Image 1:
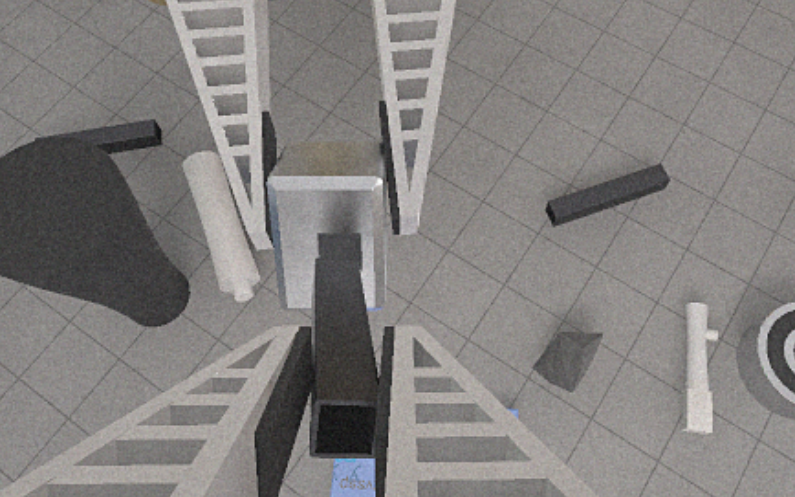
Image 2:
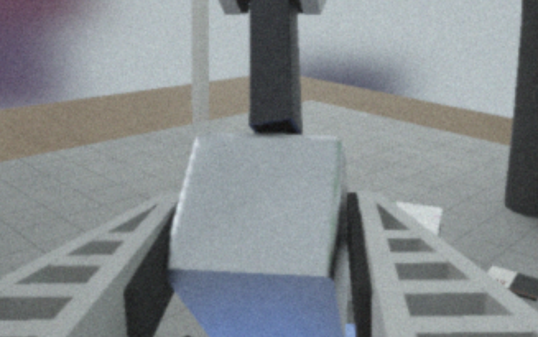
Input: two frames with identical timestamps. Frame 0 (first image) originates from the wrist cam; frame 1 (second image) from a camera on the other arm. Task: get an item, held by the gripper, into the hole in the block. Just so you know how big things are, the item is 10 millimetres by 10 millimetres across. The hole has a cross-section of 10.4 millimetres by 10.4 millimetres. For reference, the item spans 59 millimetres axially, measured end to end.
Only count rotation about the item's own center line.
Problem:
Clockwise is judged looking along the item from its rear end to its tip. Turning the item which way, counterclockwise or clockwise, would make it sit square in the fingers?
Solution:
Counterclockwise
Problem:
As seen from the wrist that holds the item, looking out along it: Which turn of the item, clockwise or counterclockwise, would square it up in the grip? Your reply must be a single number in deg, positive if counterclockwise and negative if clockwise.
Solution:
8
